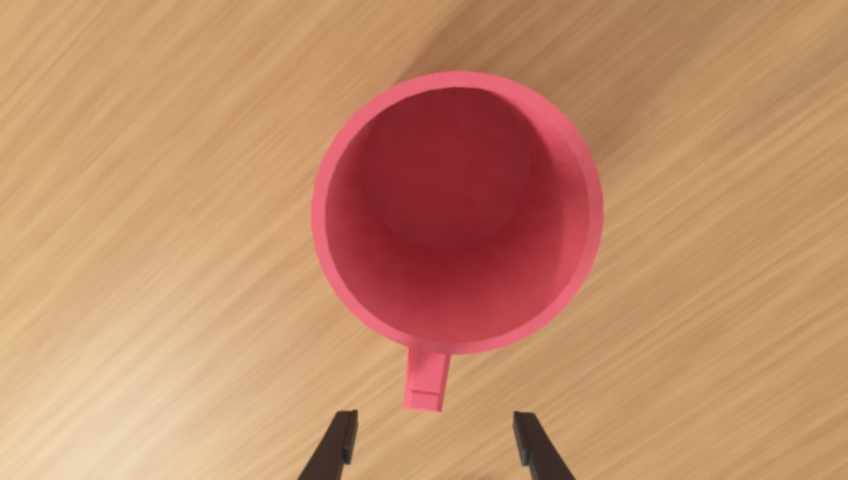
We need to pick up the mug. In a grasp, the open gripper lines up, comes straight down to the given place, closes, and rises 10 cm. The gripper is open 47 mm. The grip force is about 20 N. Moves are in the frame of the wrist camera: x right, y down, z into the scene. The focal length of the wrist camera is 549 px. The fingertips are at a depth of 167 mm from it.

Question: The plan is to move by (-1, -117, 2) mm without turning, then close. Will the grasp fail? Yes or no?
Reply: Yes

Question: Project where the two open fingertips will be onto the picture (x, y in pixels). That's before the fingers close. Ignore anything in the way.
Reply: (354, 36) and (507, 37)
